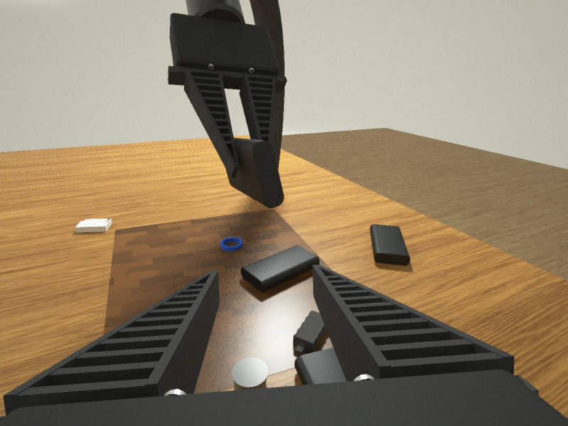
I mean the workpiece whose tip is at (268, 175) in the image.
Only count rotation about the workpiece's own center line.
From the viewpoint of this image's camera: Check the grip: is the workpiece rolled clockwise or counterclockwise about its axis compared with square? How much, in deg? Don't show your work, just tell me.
15 deg counterclockwise

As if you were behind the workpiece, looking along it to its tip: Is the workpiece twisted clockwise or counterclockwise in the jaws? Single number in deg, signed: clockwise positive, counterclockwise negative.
+15
